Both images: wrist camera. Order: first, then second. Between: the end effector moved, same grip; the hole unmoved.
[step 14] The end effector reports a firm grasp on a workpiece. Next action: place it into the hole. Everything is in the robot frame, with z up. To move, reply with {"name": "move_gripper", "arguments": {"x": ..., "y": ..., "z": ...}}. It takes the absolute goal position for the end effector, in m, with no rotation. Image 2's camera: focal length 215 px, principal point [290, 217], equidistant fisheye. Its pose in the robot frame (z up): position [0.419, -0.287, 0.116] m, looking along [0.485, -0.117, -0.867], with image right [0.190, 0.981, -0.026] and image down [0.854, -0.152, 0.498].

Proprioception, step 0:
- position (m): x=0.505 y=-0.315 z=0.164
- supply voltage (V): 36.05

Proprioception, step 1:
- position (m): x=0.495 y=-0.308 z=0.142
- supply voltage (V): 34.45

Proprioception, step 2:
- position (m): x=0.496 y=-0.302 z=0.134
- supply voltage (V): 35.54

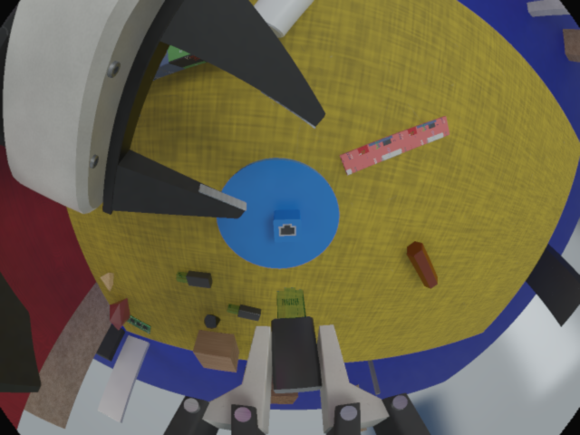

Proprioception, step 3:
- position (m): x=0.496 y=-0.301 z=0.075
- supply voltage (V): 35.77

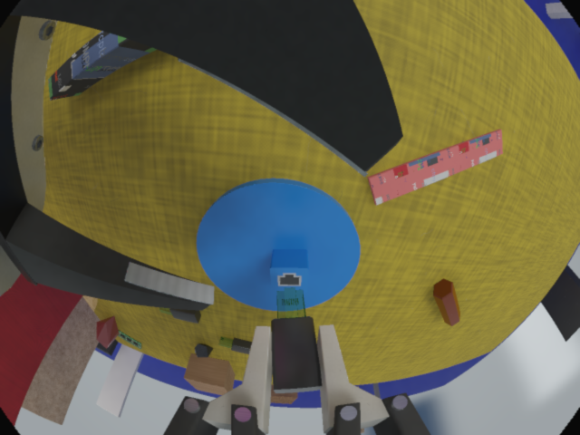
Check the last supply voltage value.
35.77 V
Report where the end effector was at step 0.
x=0.505 y=-0.315 z=0.164
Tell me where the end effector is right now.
x=0.496 y=-0.301 z=0.075
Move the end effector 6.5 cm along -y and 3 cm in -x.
{"name": "move_gripper", "arguments": {"x": 0.466, "y": -0.366, "z": 0.075}}
